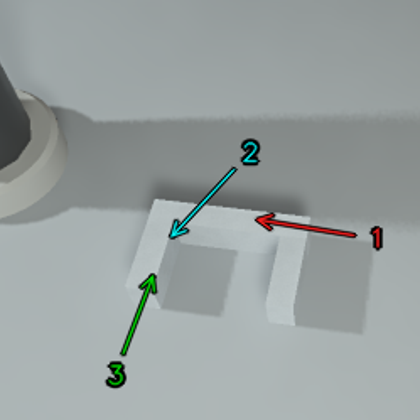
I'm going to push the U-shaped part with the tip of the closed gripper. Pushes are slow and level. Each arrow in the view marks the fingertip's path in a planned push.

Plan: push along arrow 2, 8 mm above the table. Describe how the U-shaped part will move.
It slides, and turns counterclockwise by about 20° (seen from above).
